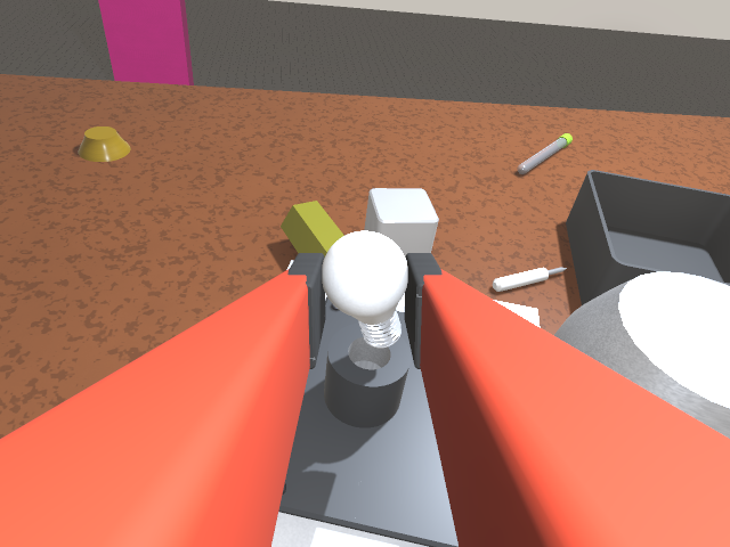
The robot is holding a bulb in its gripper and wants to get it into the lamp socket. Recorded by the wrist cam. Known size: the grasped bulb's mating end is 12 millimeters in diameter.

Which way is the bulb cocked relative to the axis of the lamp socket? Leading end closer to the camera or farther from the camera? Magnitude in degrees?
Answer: 8° farther
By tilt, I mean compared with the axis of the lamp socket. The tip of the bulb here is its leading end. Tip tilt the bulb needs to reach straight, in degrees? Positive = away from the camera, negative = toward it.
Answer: -8°
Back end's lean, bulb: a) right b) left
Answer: b
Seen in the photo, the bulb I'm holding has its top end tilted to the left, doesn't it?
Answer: Yes
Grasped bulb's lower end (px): [382, 333]
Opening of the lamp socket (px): [369, 352]
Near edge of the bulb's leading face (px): [380, 348]
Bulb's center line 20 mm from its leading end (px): [369, 289]
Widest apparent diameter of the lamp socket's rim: 43 px
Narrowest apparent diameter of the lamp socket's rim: 32 px
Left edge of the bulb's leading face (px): [364, 333]
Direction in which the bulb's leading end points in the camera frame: [0.21, 0.68, 0.70]
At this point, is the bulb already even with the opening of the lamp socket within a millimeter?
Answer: No
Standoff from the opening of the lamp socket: 9 mm
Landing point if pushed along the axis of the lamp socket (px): [378, 353]
